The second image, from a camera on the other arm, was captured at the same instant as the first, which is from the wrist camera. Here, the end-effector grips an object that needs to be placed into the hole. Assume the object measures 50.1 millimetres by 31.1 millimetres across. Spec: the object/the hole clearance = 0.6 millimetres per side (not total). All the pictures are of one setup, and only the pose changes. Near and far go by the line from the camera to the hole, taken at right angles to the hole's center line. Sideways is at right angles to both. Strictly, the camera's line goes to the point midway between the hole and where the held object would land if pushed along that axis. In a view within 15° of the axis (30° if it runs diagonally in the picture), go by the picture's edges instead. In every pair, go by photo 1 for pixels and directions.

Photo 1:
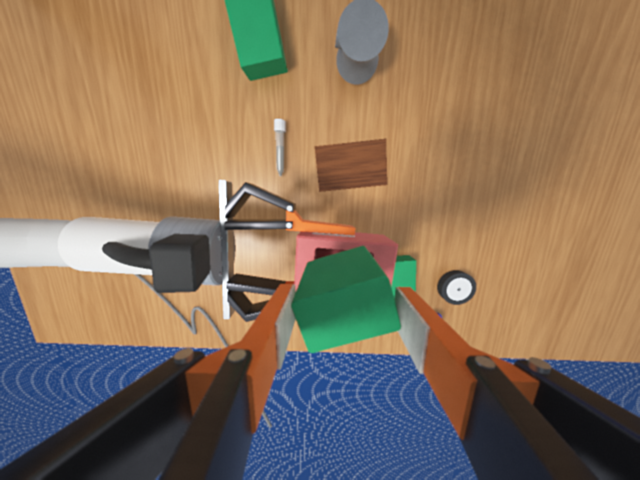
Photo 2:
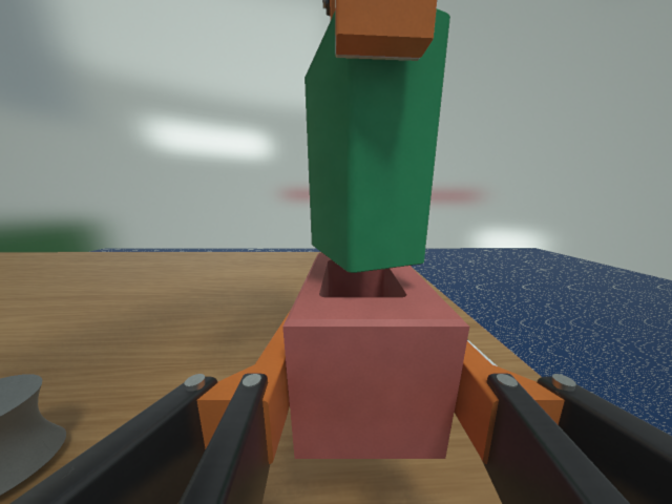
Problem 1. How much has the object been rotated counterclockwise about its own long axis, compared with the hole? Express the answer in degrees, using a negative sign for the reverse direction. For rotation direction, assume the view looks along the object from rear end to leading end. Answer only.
+22
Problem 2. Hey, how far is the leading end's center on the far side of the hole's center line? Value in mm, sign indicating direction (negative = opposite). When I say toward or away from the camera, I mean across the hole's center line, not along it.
-1.0
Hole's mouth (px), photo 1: (342, 267)
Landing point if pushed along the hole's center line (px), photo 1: (339, 267)

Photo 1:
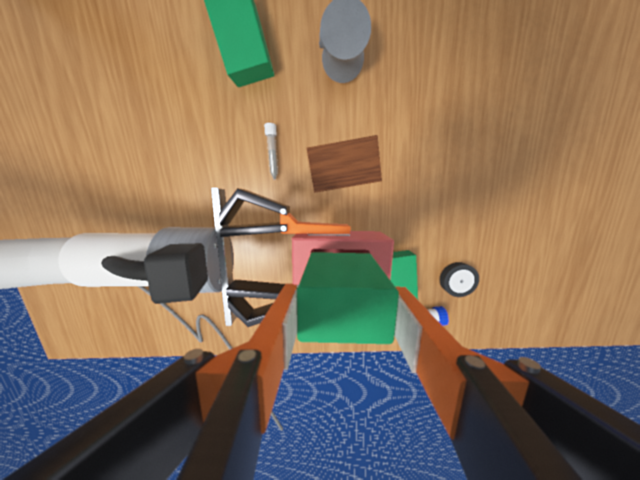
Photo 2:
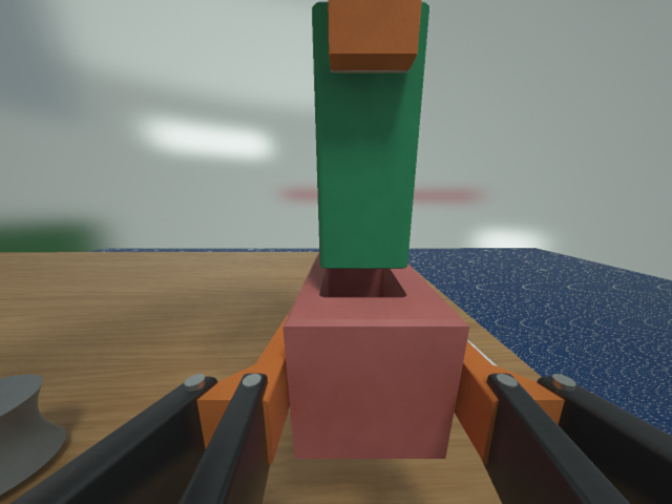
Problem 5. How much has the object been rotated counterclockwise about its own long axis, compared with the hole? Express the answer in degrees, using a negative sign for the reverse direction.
0
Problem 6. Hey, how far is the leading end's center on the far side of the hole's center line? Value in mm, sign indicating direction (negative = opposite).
0.0
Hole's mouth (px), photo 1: (339, 267)
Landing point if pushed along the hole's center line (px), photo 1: (339, 267)

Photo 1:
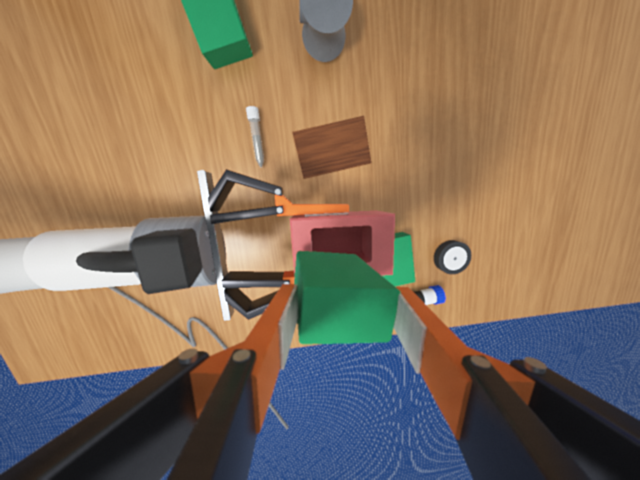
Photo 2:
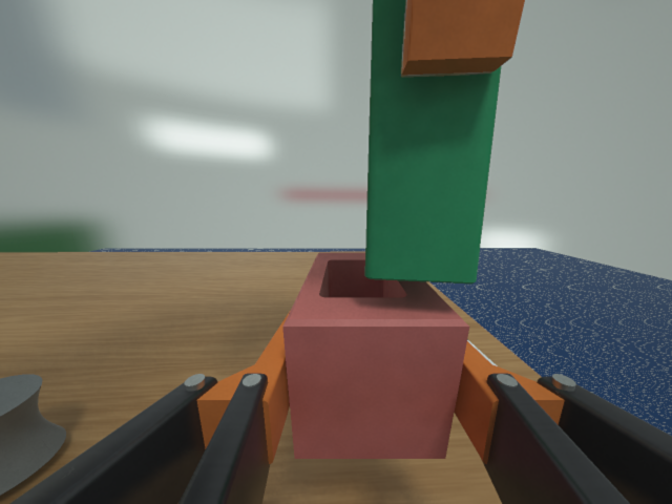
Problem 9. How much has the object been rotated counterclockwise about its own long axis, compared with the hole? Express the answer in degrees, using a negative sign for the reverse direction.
-9
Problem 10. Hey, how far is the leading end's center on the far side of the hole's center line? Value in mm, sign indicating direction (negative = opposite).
+12.7
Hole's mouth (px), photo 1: (342, 245)
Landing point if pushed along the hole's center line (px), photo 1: (325, 267)
